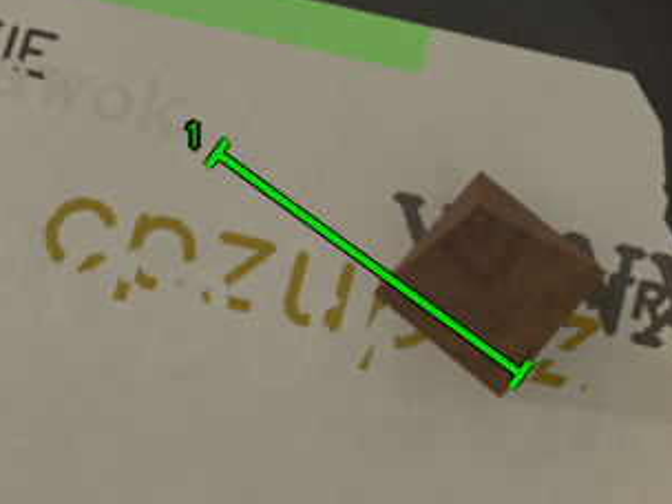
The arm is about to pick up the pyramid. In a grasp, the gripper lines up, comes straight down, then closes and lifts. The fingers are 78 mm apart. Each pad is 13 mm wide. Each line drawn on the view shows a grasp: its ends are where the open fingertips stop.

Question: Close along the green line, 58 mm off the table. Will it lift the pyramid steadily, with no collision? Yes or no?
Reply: No
